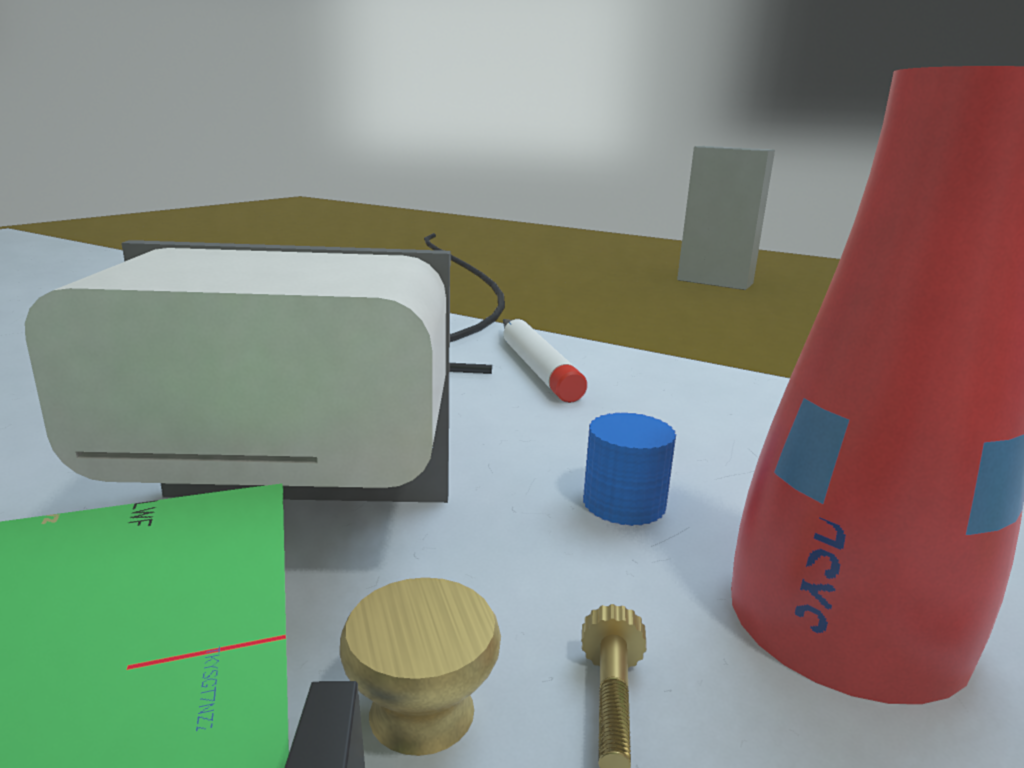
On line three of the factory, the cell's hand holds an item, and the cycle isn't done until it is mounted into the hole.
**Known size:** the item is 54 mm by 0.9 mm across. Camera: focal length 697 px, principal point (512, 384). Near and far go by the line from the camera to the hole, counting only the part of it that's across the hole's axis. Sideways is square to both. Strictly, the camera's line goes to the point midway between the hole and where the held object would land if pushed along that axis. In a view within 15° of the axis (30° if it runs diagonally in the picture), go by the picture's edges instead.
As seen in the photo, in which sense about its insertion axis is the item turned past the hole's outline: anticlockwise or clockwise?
anticlockwise
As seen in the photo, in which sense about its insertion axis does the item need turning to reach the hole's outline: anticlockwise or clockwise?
clockwise
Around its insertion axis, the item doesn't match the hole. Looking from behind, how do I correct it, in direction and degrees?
Clockwise by 2°
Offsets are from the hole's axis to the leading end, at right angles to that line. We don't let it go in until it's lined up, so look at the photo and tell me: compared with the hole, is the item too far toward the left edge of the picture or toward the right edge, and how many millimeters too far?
Toward the left edge, 1.8 mm
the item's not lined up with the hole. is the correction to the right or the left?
to the right
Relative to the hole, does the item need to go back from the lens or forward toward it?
Forward toward the lens, 3.4 mm.
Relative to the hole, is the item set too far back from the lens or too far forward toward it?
Too far back from the lens, 3.4 mm.
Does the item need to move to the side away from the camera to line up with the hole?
No
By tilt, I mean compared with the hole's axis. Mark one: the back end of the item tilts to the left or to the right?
right
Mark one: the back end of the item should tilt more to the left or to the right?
left
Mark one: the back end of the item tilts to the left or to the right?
right
